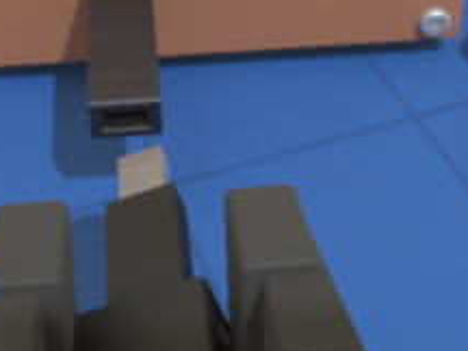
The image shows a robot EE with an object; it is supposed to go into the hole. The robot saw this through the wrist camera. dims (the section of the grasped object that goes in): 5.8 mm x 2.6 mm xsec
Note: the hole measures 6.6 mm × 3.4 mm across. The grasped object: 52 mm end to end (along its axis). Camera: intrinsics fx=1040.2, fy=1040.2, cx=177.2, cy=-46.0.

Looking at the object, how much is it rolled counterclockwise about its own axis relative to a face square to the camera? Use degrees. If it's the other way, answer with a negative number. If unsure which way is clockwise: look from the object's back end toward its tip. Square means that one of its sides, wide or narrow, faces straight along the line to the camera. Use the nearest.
18.2
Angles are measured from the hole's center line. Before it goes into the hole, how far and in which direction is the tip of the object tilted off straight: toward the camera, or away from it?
4.2° away from the camera
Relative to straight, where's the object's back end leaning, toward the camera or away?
It's leaning toward the camera.
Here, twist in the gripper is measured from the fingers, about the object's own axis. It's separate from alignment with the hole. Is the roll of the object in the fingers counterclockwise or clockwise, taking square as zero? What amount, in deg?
Counterclockwise, 18.5 deg
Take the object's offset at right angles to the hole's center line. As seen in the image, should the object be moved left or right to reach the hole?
Left
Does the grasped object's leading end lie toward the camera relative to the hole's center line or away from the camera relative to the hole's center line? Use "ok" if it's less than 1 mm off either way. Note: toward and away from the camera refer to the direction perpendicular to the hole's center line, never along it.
Toward
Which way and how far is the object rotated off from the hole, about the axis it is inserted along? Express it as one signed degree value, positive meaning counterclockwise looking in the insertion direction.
+18.5°
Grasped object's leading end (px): (142, 158)
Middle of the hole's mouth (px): (126, 120)
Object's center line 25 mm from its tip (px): (152, 311)
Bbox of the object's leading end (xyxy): [118, 144, 166, 172]
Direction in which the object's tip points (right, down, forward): [-0.07, -0.50, 0.86]
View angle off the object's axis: 41.4 deg
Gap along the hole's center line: 15 mm
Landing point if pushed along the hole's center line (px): (138, 82)
